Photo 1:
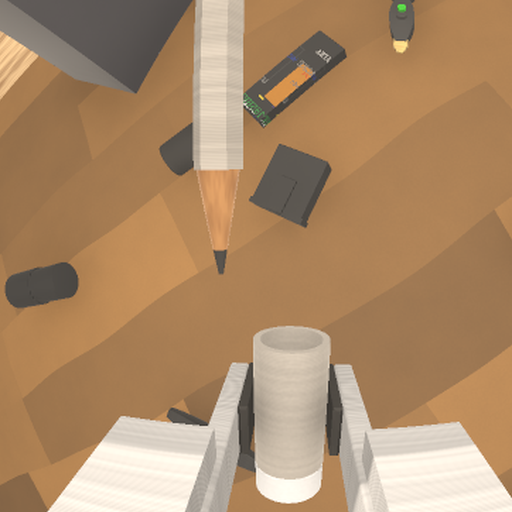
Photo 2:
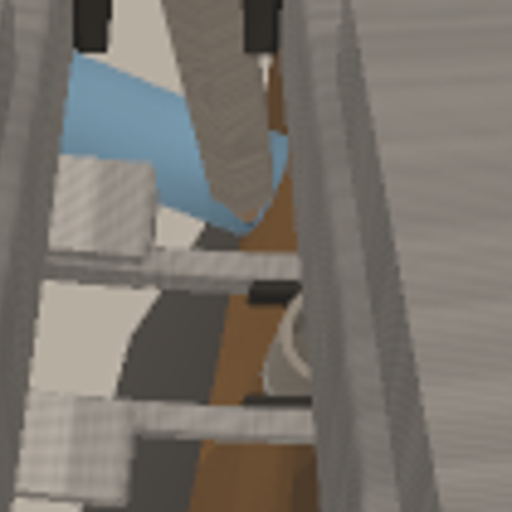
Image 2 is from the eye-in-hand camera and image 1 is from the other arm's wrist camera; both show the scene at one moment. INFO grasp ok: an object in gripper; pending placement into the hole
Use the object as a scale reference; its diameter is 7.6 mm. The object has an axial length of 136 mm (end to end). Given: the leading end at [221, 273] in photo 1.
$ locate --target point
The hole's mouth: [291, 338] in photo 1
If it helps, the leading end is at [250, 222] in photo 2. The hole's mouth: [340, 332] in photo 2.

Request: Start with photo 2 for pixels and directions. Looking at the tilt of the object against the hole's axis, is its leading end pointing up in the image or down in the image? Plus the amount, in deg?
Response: 1 degree down

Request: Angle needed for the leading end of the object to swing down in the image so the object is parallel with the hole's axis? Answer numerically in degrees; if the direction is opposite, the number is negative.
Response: -1

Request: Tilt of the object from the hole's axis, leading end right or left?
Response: Right

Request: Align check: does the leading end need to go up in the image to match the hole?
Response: No

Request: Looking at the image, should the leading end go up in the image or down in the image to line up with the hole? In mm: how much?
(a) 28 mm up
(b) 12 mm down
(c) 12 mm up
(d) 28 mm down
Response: b
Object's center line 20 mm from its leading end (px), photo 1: [217, 144]
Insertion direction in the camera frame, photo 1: [-0.01, 0.99, 0.11]
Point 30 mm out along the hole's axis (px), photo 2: [372, 284]
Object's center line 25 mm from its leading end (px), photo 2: [238, 160]
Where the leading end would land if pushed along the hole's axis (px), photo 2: [243, 251]
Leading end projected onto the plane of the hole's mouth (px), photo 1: [223, 363]

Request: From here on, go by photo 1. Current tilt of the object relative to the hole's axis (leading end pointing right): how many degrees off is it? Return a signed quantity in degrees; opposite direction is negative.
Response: 1
